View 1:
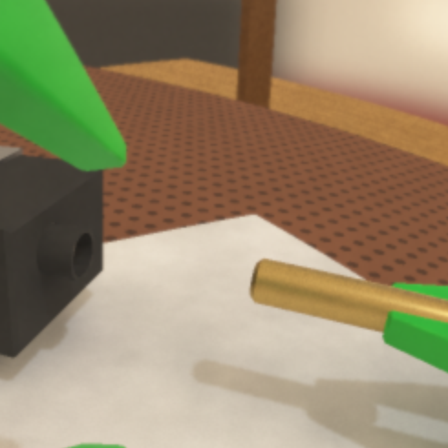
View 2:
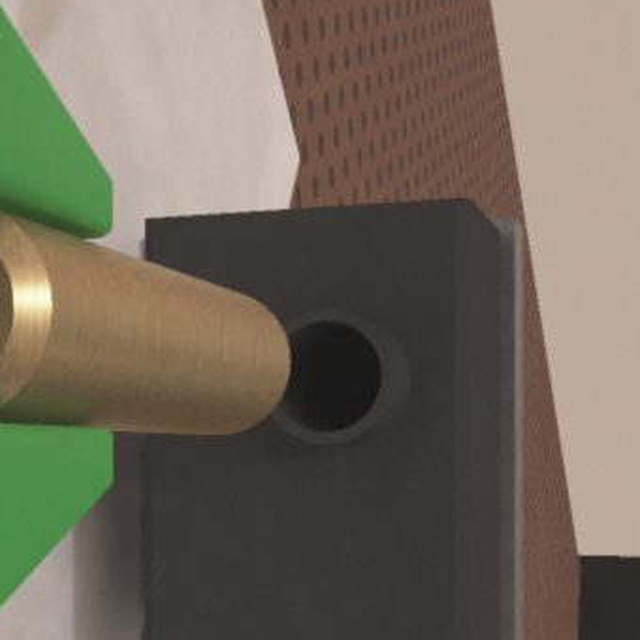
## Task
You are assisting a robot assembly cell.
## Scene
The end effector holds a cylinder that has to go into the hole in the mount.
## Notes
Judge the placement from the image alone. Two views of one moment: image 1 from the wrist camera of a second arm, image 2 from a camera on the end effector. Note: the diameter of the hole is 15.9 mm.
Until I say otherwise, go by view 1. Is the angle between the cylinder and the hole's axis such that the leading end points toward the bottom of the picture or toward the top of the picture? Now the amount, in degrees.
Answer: 0.0°

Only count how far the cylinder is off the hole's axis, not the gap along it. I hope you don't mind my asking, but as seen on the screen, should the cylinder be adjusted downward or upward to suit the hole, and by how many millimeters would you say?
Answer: Downward, 3.4 mm

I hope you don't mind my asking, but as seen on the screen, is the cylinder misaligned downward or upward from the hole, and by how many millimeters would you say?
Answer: Upward, 3.4 mm
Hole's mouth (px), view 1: (83,254)
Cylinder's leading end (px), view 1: (254,279)
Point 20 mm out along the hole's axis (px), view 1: (135,265)
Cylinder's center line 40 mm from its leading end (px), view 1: (373,306)
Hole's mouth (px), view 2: (325,376)
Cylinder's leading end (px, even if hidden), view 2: (224,364)
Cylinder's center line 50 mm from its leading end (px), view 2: (39,329)
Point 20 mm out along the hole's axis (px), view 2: (291,369)
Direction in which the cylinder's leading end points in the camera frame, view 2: [0.40, 0.00, 0.91]
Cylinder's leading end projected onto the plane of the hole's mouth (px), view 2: (346,387)
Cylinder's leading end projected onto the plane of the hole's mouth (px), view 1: (84,245)
